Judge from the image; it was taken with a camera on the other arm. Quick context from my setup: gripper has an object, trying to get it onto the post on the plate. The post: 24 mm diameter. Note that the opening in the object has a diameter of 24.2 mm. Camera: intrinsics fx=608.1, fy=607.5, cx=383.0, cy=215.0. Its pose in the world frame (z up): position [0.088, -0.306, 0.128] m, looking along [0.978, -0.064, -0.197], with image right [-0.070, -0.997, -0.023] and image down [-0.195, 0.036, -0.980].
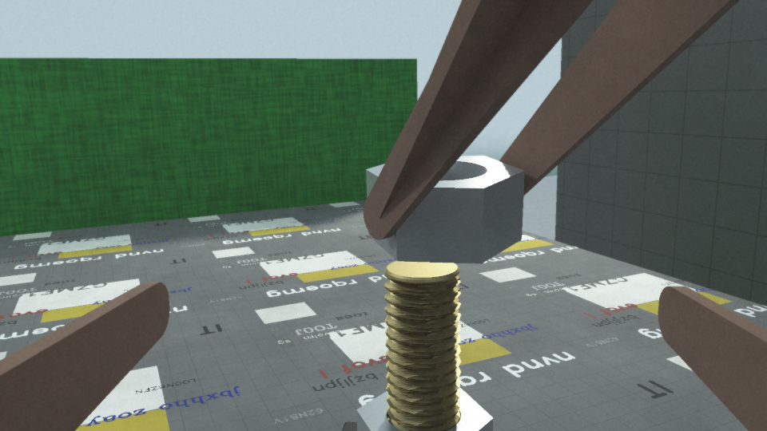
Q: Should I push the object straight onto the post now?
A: Not yet. Swing the object's top 6 degrees further from the camera, pivoting on its lower end. Shift the object 6.5 mm to the left and 8.4 mm further from the camera. Then guide it straight on.

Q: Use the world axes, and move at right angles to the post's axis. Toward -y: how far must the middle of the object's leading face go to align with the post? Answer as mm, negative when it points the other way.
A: -5.2

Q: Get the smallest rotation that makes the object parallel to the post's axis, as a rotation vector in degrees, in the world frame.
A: [1, 6, 0]

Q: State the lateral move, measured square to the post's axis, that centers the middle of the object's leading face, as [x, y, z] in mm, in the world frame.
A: [9.2, 5.2, 0.0]
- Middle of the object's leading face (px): (443, 238)
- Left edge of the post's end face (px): (386, 267)
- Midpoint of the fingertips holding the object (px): (436, 212)
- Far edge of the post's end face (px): (422, 257)
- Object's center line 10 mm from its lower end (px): (443, 205)
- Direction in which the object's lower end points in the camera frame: [0.03, 0.95, 0.30]
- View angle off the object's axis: 70 degrees
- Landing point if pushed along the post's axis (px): (443, 275)
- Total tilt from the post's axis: 6 degrees
